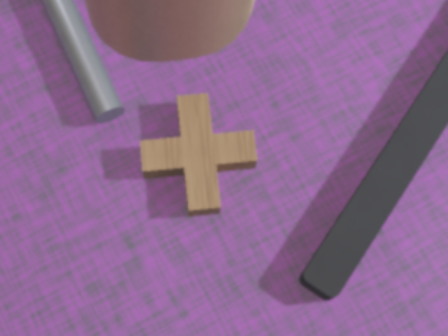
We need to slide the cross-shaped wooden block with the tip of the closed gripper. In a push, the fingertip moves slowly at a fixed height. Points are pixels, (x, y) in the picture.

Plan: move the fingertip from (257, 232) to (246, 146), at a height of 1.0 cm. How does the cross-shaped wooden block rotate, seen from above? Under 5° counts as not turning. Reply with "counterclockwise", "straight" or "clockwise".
counterclockwise
